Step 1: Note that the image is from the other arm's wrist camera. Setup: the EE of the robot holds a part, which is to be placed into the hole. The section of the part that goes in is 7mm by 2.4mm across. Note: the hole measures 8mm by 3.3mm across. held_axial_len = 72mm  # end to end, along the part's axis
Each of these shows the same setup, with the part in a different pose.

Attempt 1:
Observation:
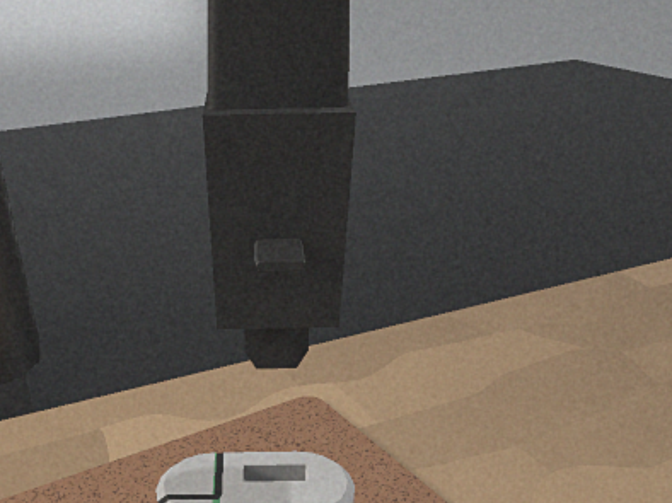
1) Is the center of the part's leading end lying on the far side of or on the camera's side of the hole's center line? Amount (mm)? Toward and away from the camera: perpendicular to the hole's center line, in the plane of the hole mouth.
0.0 mm

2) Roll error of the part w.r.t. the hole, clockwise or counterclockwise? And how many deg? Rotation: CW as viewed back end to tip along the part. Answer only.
0°

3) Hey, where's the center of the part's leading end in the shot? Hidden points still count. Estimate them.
(276, 365)

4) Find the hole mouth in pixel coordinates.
(275, 472)

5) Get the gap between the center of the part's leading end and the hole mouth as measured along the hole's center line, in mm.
15.6

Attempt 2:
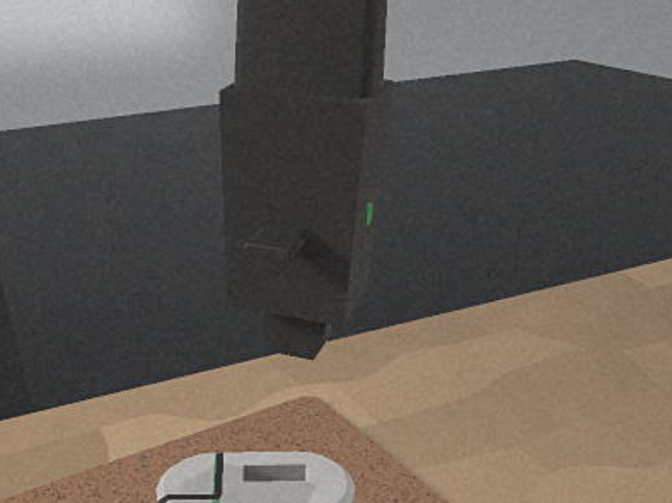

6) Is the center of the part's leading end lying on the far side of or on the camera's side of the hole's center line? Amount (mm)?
0.2 mm to the far side

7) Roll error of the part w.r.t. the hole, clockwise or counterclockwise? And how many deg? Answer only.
22° clockwise

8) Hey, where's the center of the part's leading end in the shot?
(295, 353)

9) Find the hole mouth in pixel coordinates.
(275, 472)

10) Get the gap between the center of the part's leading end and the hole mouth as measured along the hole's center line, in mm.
17.1

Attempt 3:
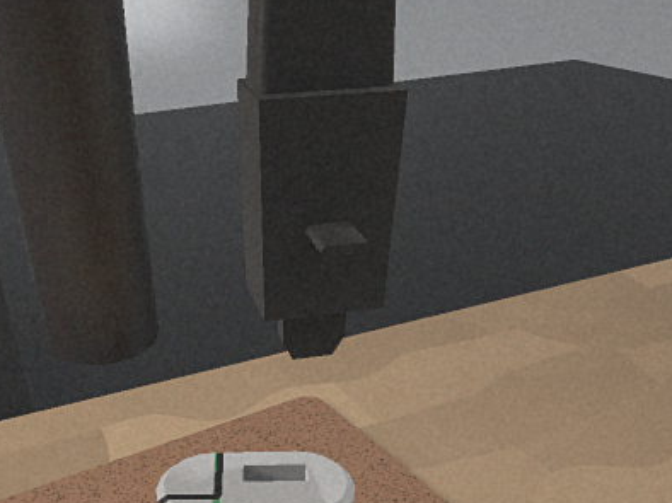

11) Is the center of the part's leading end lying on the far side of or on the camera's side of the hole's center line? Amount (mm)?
0.2 mm to the far side

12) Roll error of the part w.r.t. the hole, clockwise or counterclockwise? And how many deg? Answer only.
12° counterclockwise

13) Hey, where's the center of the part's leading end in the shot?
(310, 354)

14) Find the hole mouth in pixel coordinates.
(275, 472)

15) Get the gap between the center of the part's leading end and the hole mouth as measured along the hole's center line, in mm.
17.0
